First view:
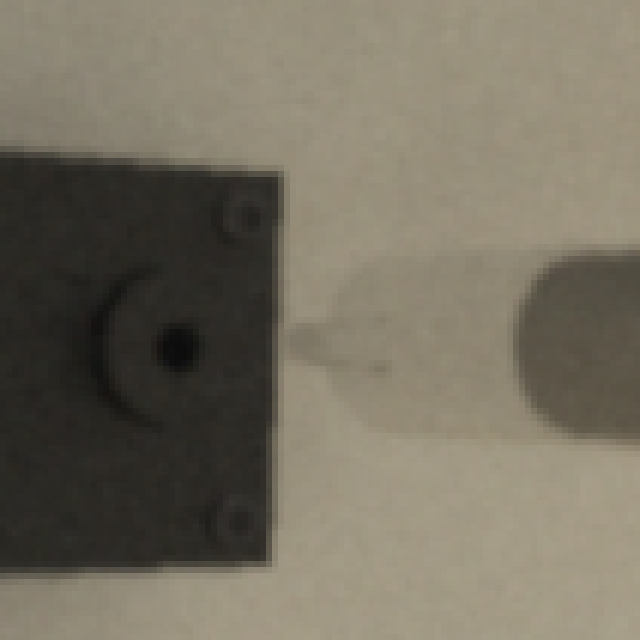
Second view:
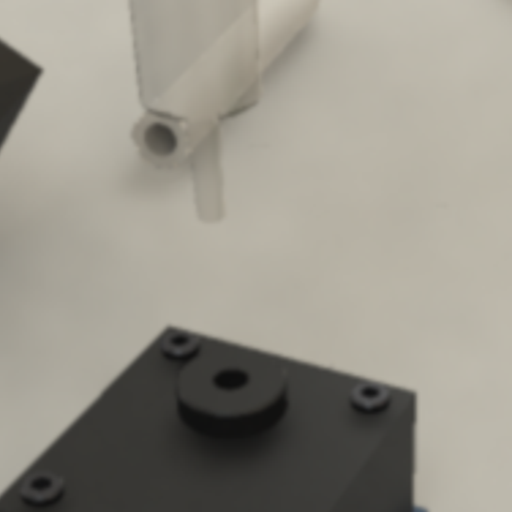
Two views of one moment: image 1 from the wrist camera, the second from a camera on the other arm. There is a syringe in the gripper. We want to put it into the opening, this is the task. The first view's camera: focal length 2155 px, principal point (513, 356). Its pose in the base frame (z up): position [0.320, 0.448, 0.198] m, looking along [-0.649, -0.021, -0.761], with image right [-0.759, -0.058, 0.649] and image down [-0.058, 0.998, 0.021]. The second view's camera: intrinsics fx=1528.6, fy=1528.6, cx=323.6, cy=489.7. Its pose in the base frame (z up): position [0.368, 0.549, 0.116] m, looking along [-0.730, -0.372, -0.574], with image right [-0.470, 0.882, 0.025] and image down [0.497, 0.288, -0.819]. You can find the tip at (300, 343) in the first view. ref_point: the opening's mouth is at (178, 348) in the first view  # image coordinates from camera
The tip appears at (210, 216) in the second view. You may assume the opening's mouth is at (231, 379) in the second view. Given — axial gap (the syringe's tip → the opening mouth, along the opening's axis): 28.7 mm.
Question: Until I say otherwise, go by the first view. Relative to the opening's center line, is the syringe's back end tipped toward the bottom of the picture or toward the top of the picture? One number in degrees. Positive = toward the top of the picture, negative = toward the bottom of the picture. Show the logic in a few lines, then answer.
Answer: Tip at (300, 343)
30 mm back along its center line: (472, 344)
If it were straight, that would be at (471, 348)
The difference has a component of 3.5 px toward the top of the picture
At about 11.69 px/mm, that's 3.5 / 11.69 = 0.3 mm
Its back end leans asin(0.3 / 30) = 1° that way, so its tip points toward the bottom of the picture
=> 1
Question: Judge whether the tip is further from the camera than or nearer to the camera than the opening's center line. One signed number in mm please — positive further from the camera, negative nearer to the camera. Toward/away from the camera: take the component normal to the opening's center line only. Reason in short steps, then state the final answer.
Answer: The first view: tip at (300, 343), opening at (178, 348)
The second view: tip at (210, 216), opening at (231, 379)
Let g be the gap along the axis, d the offset away from the first view's camera, and s the offset downward in the first view
s ≈ -0.9 mm
In the first view it looks 11.8 mm out along the axis: 0.44 g + 0.9 d = 11.8
In the second view it looks 23.1 mm out along the axis: 0.81 g + 0.5 d - 0.3 s = 23.1
Solving: g = 28.8 mm, d = -1.0 mm
=> -1.0
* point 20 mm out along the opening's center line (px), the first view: (266, 351)
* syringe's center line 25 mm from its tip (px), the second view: (197, 46)
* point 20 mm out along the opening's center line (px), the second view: (223, 267)
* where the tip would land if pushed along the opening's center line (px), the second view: (223, 381)
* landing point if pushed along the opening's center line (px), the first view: (171, 339)
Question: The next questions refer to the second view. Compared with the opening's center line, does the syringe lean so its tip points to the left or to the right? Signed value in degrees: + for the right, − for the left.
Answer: 0
